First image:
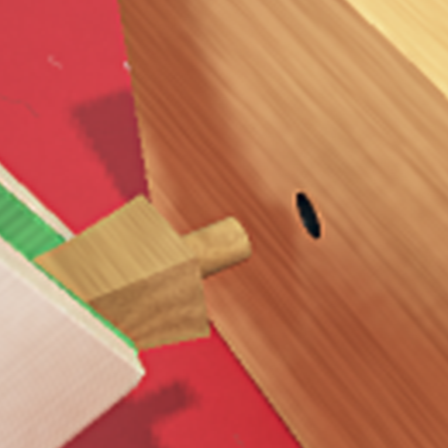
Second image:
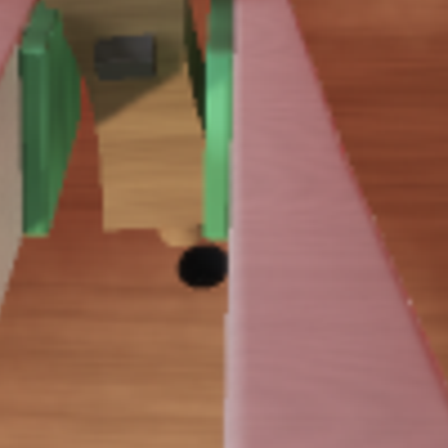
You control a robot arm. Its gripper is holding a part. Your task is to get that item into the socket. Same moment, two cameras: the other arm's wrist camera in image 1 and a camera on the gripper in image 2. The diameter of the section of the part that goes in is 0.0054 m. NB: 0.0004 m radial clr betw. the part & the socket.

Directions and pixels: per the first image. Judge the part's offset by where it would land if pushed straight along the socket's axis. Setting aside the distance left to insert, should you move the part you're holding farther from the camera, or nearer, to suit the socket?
Farther
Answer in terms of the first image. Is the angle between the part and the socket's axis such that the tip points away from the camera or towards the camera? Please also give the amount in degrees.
Away, 1.7 degrees
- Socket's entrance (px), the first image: [308, 216]
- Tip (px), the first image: [240, 238]
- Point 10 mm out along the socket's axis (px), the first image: [233, 245]
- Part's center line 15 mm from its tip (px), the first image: [120, 287]
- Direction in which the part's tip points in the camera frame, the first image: [0.82, -0.39, 0.42]
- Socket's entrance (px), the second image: [203, 266]
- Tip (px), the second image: [183, 227]
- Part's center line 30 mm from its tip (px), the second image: [136, 36]
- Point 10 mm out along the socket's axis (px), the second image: [194, 211]
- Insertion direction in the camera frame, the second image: [0.10, 0.70, 0.71]
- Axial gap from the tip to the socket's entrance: 9.4 mm
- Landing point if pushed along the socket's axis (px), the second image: [193, 279]
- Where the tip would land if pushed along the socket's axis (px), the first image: [311, 209]
